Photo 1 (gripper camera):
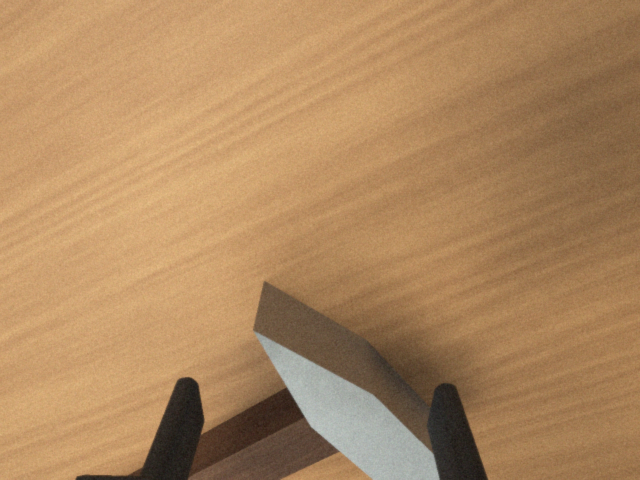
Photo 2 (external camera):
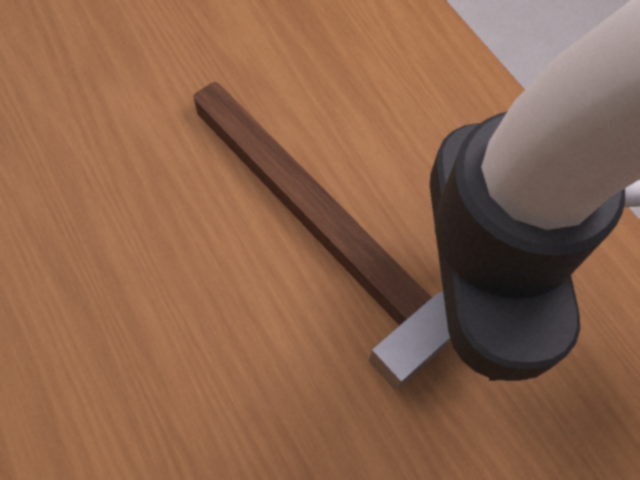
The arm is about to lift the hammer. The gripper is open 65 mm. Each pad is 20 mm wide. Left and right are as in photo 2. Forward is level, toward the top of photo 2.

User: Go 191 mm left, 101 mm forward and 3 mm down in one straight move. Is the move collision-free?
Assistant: Yes
